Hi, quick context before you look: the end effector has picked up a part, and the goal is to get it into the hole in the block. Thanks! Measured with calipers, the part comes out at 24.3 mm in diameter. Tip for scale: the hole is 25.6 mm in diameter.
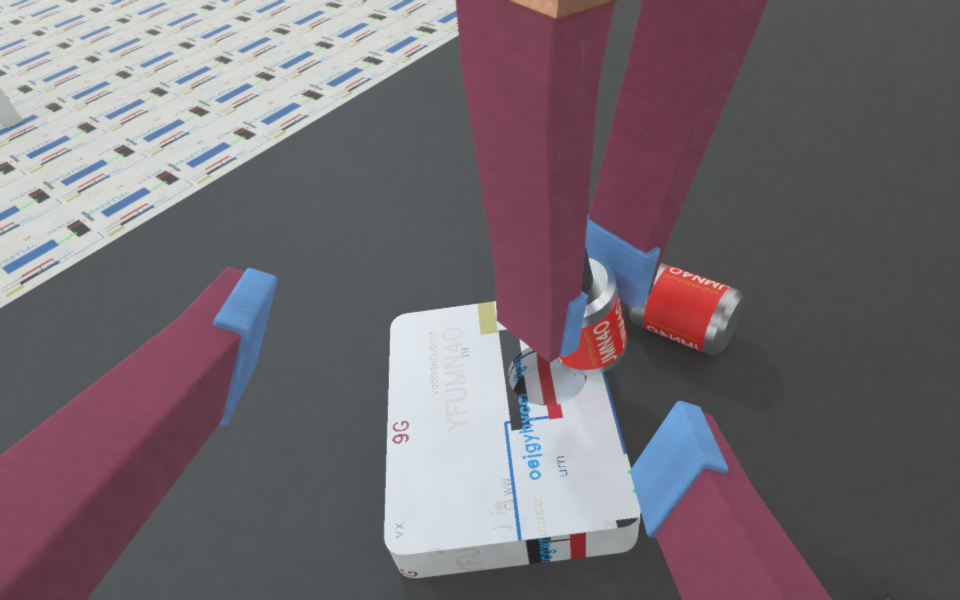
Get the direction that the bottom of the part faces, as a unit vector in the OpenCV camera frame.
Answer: [0.28, 0.63, 0.73]
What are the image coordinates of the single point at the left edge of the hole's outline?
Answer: [508, 373]
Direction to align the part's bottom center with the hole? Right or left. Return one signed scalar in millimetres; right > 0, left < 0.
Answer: -14.4
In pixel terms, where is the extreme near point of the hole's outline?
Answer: [547, 405]
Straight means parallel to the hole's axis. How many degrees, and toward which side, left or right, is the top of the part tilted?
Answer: 9 degrees, left
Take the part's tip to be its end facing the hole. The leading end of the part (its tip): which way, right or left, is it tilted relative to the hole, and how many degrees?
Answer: Right, 9°
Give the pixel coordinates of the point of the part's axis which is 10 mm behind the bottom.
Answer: [585, 329]
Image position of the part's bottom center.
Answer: [590, 347]
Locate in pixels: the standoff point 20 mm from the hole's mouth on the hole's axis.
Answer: [544, 332]
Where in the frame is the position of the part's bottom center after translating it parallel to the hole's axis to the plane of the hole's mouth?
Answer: [590, 351]
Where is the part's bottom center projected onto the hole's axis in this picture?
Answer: [547, 369]
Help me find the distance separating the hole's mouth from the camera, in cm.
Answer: 21.3 cm
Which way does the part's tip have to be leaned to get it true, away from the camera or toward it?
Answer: Toward
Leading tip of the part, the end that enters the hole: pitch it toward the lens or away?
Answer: Toward the lens
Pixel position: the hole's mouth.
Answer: [547, 373]
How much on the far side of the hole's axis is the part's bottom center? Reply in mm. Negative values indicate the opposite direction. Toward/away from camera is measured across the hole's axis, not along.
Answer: +8.8
